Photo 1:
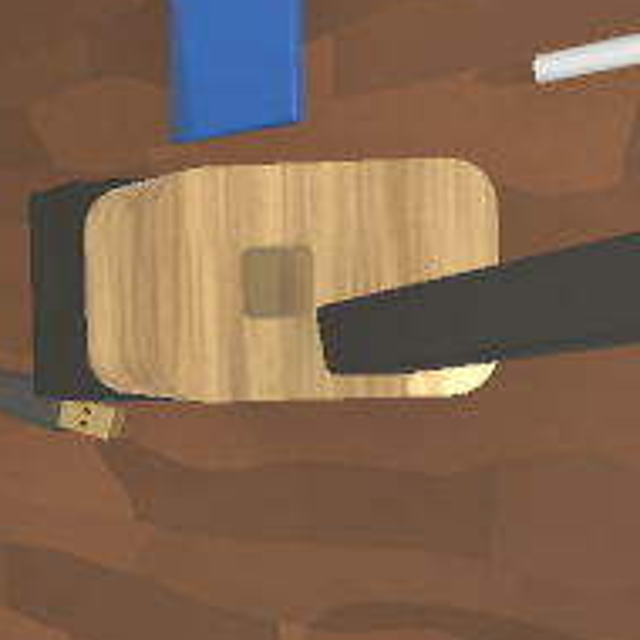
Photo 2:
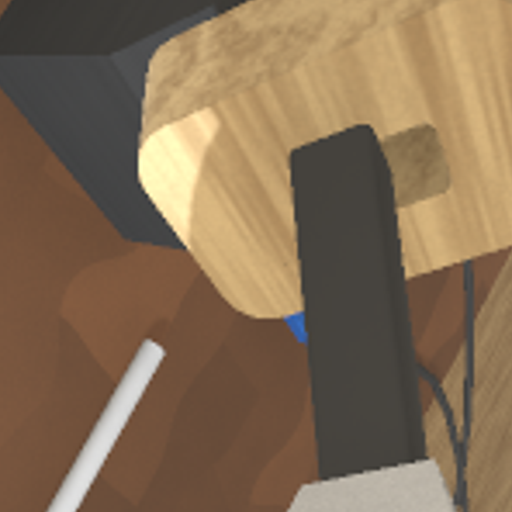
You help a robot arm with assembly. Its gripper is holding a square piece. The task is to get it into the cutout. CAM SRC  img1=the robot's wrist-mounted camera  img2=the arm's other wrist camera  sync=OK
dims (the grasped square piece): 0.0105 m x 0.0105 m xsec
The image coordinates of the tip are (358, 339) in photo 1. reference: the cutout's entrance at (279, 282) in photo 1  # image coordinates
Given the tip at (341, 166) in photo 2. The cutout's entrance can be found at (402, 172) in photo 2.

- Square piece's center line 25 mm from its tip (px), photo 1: (573, 301)
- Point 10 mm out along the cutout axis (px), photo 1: (343, 277)
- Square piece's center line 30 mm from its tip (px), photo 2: (366, 394)
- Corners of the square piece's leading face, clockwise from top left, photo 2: (284, 152), (369, 119), (395, 180), (316, 207)
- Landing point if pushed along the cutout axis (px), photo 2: (340, 130)
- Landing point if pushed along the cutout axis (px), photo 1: (316, 339)

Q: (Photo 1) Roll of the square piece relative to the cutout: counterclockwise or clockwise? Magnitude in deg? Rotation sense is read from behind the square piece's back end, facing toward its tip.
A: Clockwise, 1°

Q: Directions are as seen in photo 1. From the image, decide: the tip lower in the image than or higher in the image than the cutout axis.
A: Lower

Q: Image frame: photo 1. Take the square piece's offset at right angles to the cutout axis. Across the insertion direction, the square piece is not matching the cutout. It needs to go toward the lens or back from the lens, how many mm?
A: Toward the lens, 5.4 mm.

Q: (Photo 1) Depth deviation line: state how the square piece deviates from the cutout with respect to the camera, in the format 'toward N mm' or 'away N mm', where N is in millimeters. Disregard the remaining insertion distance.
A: away 5.4 mm

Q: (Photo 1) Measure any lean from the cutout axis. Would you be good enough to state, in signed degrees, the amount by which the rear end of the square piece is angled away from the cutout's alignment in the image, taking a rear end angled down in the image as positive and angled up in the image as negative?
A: -11°

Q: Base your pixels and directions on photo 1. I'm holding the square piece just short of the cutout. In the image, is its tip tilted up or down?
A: Down

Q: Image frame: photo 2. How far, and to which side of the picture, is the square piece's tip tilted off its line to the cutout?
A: 3° to the left

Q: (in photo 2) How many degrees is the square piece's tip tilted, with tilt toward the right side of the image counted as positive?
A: -3°
